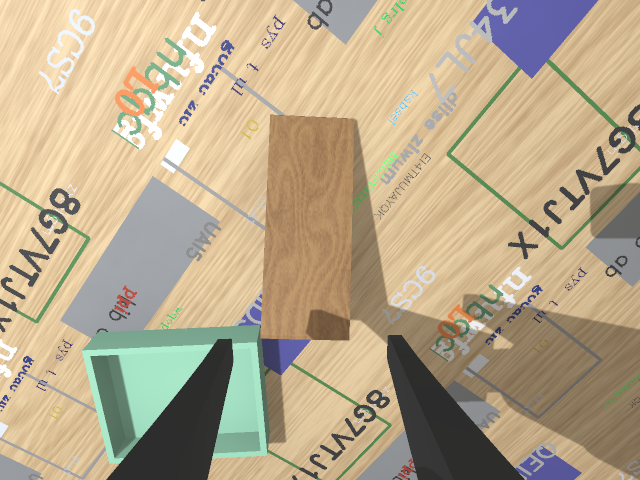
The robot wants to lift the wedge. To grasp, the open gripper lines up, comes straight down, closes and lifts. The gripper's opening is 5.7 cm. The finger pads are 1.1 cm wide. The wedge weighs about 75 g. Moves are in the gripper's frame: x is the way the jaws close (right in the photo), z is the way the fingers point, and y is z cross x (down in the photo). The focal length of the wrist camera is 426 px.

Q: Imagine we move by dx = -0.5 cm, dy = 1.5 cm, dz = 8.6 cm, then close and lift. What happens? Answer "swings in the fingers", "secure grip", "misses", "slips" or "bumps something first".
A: secure grip

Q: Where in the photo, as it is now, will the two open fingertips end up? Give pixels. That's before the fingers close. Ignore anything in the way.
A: (251, 287) and (351, 285)

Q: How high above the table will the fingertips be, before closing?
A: 1.4 cm

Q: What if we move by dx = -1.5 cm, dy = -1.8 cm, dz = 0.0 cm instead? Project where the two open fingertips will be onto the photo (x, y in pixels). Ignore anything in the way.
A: (185, 305) and (346, 302)

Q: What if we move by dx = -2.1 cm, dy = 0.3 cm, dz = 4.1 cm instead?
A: (202, 306) and (325, 304)

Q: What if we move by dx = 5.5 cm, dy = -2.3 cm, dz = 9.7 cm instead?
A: (355, 217) and (454, 216)

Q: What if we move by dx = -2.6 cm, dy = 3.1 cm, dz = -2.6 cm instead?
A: (149, 475) and (321, 470)

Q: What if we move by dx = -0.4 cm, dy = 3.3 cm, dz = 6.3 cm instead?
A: (249, 336) and (355, 334)

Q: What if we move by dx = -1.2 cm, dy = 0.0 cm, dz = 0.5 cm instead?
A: (203, 343) and (354, 339)

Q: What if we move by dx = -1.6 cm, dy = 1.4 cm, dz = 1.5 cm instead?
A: (201, 359) and (339, 356)

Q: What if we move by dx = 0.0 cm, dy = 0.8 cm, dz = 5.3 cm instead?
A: (251, 302) and (367, 299)
